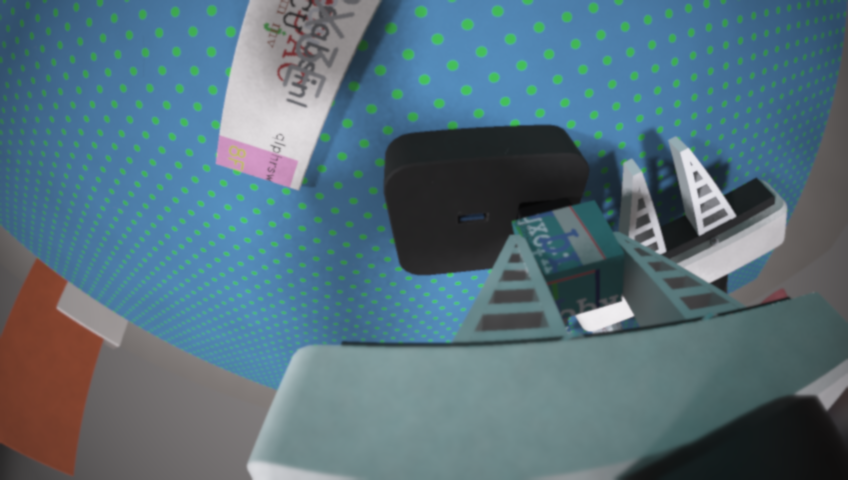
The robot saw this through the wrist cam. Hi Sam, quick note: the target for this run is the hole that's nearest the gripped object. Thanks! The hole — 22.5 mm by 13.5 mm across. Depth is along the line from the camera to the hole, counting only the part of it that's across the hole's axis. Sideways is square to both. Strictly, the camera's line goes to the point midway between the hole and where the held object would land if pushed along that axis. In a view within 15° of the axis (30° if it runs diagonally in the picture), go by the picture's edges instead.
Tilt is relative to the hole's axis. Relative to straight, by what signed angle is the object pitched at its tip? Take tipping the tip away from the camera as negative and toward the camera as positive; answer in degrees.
-21°

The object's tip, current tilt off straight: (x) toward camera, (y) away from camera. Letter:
y

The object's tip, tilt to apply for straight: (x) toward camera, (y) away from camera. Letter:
x

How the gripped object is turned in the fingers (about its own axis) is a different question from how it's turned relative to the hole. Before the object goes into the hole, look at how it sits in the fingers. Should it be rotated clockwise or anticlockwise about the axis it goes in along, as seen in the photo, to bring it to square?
It should be rotated clockwise.

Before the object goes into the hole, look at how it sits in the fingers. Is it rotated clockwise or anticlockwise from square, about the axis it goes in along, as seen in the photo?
It's rotated anticlockwise from square.

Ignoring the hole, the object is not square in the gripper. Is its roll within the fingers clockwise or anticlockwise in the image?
Anticlockwise

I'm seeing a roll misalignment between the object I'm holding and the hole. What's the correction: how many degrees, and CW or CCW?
13° CW

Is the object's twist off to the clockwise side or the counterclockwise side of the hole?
counterclockwise

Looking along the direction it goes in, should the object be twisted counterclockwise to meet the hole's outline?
No.
